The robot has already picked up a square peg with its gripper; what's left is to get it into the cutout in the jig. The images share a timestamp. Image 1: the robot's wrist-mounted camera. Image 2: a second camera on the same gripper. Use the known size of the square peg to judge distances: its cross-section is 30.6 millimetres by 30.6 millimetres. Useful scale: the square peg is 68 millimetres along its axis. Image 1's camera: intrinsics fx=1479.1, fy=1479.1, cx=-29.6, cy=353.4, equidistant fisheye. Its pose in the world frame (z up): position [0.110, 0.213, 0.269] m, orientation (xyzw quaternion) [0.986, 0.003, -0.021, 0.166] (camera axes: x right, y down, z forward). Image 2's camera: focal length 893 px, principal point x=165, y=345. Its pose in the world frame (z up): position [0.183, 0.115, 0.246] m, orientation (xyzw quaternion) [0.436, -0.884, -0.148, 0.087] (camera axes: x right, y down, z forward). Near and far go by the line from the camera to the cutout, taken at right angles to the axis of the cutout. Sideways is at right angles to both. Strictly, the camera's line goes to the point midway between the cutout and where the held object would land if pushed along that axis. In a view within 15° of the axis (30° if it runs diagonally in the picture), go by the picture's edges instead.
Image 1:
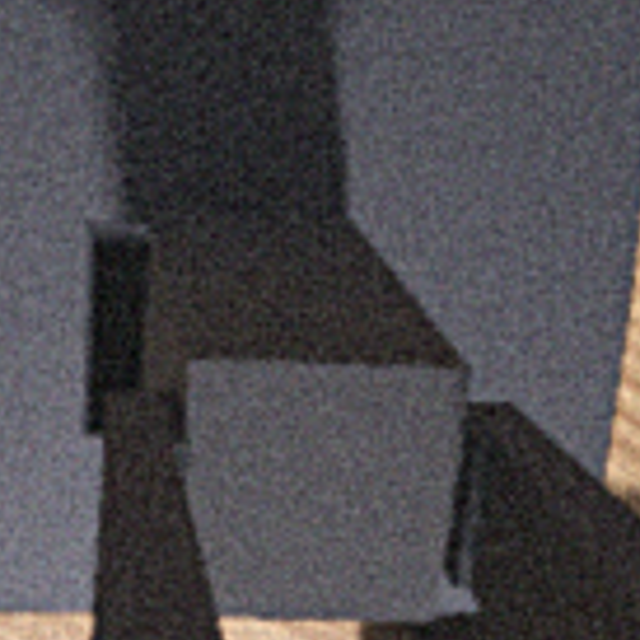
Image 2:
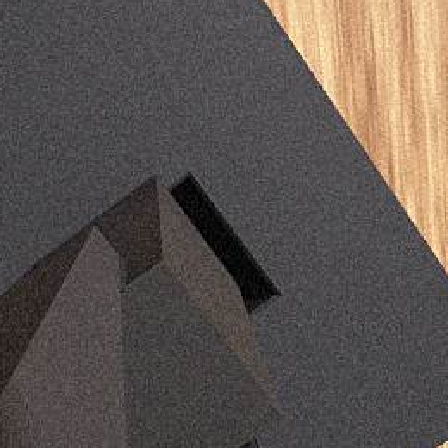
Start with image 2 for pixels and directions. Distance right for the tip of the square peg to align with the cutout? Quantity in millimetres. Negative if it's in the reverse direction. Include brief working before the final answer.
Tip at x=141, y=271, cutout at x=173, y=282
Gap along the axis ≈ 2.2 mm
Pushed straight in, it lands at x=141, y=269
Its miss has a component of 31.3 px left
Scale that way ≈ 4.49 px/mm
Offset = 31.3 / 4.49 = 7.0 mm
=> 7.0
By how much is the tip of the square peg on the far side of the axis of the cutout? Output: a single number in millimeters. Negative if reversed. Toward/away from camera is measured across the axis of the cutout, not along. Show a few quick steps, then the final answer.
Image 2: tip at x=141, y=271, cutout at x=173, y=282
Image 1: tip at x=245, y=314, cutout at x=198, y=332
Let g be the gap along the axis, d the offset away from image 2's camera, and s the offset to the right in image 2
s ≈ -7.0 mm
In image 2 it looks -3.2 mm out along the axis: 0.27 g + 0.96 d + 0.06 s = -3.2
In image 1 it looks -0.5 mm out along the axis: 0.33 g - 0.76 d + 0.55 s = -0.5
Solving: g = 2.1 mm, d = -3.5 mm
=> -3.5
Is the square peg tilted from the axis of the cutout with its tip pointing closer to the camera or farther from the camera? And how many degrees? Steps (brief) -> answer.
Tip at x=141, y=271
50 mm back along its center line: x=141, y=354
If it were straight, that would be at x=140, y=349
The difference has a component of 4.9 px farther from the camera
At about 5.62 px/mm, that's 4.9 / 5.62 = 0.9 mm
Its back end leans asin(0.9 / 50) = 1° that way, so its tip points closer to the camera
=> 1 degree closer
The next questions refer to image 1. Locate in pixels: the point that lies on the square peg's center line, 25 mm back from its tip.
x=267, y=367
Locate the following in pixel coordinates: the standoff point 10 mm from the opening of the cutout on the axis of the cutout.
x=205, y=354
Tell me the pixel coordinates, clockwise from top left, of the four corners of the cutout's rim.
x=93, y=226, x=311, y=230, x=296, y=433, x=88, y=431
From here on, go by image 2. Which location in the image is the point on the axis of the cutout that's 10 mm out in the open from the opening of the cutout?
x=174, y=295
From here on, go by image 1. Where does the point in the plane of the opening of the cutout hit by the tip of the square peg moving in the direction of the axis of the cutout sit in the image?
x=243, y=309
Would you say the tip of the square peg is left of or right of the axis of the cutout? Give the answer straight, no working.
right
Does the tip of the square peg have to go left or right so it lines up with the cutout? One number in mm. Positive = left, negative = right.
7.8
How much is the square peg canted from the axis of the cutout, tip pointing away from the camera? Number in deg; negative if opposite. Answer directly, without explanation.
1
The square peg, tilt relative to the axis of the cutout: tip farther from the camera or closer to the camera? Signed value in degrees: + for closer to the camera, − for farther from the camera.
-1
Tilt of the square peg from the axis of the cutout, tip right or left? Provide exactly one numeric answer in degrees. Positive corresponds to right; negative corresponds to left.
1
